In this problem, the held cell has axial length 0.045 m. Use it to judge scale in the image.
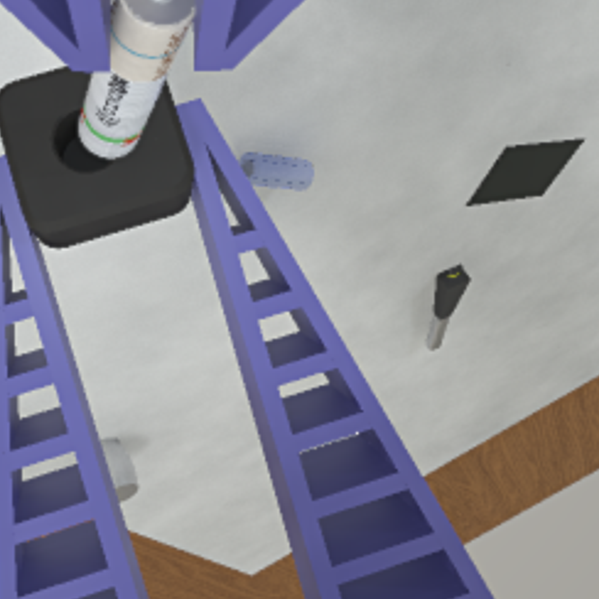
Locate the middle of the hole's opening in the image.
(87, 138)
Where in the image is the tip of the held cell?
(108, 130)
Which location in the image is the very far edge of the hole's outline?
(80, 107)
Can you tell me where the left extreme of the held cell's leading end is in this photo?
(79, 133)
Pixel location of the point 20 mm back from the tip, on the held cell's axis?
(128, 77)
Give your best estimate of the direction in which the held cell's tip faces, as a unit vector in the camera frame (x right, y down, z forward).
[-0.21, 0.31, 0.93]
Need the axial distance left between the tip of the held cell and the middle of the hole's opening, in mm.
4.1
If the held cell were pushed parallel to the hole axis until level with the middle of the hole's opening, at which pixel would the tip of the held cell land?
(109, 137)
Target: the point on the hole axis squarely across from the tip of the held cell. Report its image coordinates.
(85, 131)
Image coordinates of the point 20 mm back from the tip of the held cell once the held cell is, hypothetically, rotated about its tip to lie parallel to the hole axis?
(101, 88)
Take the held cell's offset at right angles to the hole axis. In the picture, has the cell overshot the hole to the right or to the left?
It has overshot to the right.
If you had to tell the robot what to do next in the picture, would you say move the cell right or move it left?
I'd say move it left.
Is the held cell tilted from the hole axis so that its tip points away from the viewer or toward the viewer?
toward
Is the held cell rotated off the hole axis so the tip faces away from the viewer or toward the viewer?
toward
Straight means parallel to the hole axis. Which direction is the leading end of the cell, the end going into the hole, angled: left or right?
left
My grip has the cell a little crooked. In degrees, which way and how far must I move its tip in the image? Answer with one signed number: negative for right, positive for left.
-12°
